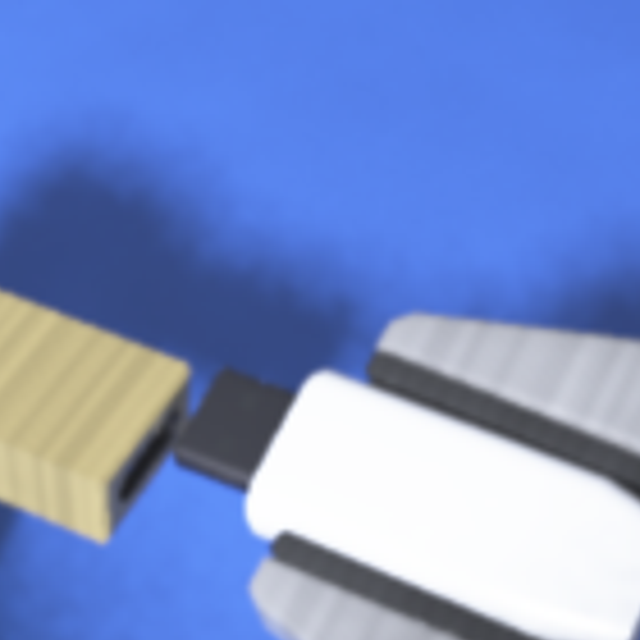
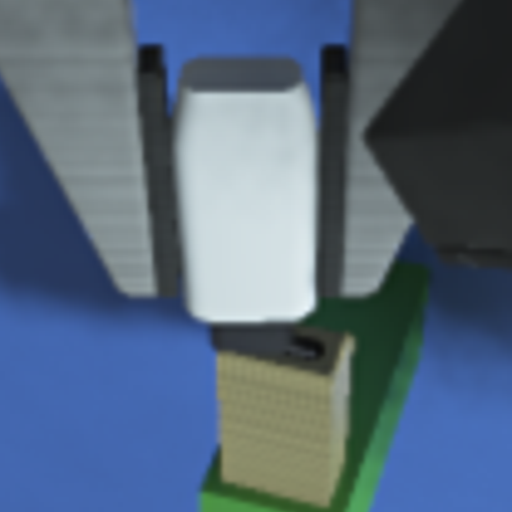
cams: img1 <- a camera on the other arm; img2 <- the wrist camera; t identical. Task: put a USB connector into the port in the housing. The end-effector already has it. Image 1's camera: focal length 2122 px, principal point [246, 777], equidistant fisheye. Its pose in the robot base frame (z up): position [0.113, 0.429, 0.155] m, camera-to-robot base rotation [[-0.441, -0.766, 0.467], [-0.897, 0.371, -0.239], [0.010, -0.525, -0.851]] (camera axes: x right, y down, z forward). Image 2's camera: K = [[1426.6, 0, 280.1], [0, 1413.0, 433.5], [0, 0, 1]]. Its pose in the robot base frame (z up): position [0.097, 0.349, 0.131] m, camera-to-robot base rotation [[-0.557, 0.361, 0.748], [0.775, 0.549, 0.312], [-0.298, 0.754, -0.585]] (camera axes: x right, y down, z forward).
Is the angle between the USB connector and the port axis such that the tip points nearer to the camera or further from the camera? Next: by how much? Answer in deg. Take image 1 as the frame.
Further, 1°
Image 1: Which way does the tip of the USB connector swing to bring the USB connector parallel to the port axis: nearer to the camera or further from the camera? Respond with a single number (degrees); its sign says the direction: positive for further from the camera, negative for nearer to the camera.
-1
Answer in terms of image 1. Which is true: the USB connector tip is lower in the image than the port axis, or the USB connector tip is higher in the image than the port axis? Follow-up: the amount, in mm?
Higher, 4 mm
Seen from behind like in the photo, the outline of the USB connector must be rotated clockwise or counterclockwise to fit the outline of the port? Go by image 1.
clockwise
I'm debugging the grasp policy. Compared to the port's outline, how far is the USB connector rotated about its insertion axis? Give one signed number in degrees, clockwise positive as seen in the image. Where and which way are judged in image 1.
-17°
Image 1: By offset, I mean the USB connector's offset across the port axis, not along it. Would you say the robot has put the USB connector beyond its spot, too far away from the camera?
No
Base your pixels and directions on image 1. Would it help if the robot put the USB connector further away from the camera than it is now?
Yes
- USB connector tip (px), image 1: [198, 415]
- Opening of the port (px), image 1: [150, 455]
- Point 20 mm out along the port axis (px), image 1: [400, 560]
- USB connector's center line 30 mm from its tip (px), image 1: [589, 570]
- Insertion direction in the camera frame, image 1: [-0.88, -0.41, 0.24]
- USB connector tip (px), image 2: [251, 345]
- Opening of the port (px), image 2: [283, 343]
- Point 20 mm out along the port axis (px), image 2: [284, 200]
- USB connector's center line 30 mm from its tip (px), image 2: [243, 118]
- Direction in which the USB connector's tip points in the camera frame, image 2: [0.01, 0.59, 0.81]
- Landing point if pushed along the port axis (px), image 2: [251, 362]
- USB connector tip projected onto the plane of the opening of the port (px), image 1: [165, 401]
